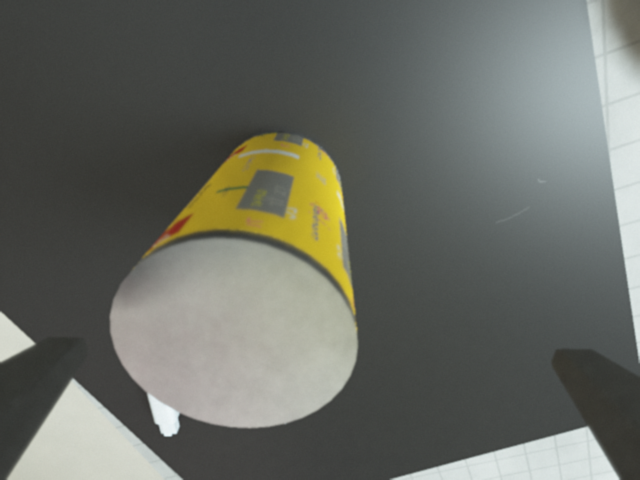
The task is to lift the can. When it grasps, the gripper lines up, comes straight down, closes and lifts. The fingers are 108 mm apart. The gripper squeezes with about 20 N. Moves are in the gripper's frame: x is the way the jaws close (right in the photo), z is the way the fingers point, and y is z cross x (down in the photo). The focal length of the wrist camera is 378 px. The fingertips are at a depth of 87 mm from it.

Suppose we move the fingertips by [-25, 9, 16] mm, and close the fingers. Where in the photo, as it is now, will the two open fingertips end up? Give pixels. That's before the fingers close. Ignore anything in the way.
[39, 328] and [424, 337]

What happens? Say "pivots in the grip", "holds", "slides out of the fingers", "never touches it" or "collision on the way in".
holds

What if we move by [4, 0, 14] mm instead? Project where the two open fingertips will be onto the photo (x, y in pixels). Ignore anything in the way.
[131, 308] and [540, 317]

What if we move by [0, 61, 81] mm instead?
[210, 323] and [429, 328]
